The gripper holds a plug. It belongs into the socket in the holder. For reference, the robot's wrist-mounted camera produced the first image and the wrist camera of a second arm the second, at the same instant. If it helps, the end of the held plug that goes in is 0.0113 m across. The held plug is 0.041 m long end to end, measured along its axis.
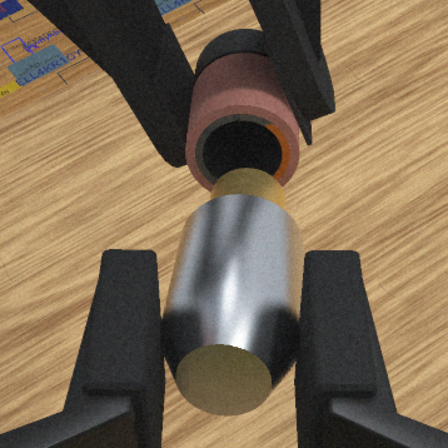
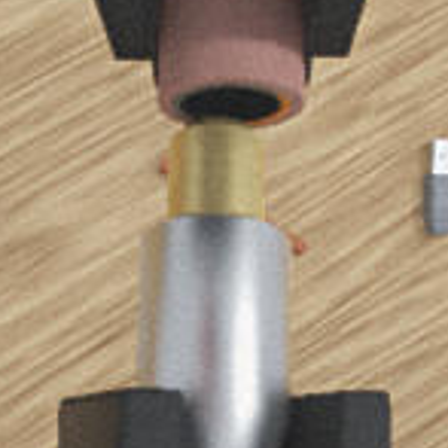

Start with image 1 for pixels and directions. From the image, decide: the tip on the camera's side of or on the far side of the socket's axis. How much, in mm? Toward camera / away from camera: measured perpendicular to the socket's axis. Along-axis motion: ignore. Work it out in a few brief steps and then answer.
Image 1: tip at [248, 195], socket at [242, 154]
Image 2: tip at [216, 131], socket at [230, 105]
Let g be the gap along the axis, d the offset away from image 1's camera, and s the offset to the right in image 1
s ≈ 1.2 mm
In image 1 it looks 6.0 mm out along the axis: 0.56 g + 0.83 d - 0.01 s = 6.0
In image 2 it looks 3.0 mm out along the axis: 0.94 g + 0.32 d + 0.15 s = 3.0
Solving: g = 0.7 mm, d = 6.8 mm
Answer: 6.8 mm to the far side
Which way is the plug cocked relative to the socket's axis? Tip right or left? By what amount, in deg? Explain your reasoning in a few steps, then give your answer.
Tip at [248, 195]
30 mm back along its center line: [231, 319]
If it were straight, that would be at [243, 336]
The difference has a component of 12.4 px left
At about 7.92 px/mm, that's 12.4 / 7.92 = 1.6 mm
Its tail end leans asin(1.6 / 30) = 3° that way, so its tip points right
Answer: 3° right
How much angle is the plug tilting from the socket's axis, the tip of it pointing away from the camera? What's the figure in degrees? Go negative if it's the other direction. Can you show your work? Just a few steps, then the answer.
If it were straight, the plug would be seen about 36° from end-on
It's seen about 31° from end-on
Its tail end leans 36 - 31 = 5° towards the camera, so its tip points away from the camera
Answer: 5
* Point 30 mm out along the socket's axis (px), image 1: [235, 292]
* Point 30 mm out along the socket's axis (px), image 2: [231, 369]
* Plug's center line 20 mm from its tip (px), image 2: [214, 292]
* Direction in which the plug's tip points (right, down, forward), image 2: [0.01, -0.94, 0.33]
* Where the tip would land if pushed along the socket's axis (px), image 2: [216, 125]
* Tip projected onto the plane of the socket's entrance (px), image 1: [248, 192]
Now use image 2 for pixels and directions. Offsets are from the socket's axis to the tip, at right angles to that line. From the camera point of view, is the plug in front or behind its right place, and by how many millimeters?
Behind, 6.6 mm
